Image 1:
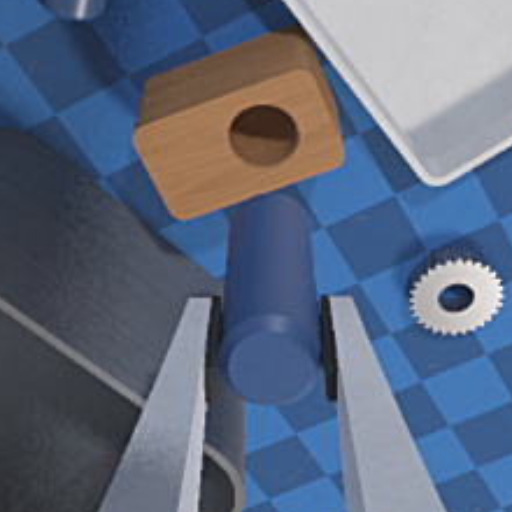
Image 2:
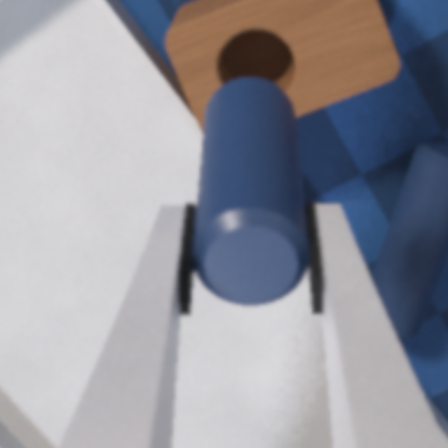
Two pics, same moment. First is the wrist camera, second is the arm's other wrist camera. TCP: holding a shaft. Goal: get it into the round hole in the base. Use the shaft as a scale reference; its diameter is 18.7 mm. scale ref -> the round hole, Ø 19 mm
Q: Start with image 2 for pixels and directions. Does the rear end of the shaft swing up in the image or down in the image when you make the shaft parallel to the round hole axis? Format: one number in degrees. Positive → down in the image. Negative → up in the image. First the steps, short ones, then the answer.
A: Tip at (249, 115)
50 mm back along its center line: (250, 243)
If it were straight, that would be at (244, 201)
The difference has a component of 44.2 px down in the image
At about 5.71 px/mm, that's 44.2 / 5.71 = 7.7 mm
Its rear end leans asin(7.7 / 50) = 9° that way, so its tip points up in the image
Answer: -9

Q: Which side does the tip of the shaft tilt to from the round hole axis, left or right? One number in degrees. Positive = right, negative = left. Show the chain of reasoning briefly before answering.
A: Tip at (249, 115)
50 mm back along its center line: (250, 243)
If it were straight, that would be at (244, 201)
The difference has a component of 6.0 px right
At about 6.2 px/mm, that's 6.0 / 6.2 = 1.0 mm
Its rear end leans asin(1.0 / 50) = 1° that way, so its tip points left
Answer: -1

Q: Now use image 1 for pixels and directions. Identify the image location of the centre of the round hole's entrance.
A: (262, 136)

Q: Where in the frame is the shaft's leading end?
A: (269, 226)

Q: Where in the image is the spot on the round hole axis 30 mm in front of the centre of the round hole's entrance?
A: (264, 196)

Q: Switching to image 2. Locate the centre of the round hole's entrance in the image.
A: (256, 67)

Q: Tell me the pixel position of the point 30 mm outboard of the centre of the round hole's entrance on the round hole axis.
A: (255, 99)

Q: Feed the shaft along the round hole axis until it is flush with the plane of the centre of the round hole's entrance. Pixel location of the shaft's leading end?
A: (252, 67)

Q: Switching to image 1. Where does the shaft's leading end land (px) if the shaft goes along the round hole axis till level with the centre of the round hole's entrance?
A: (266, 136)
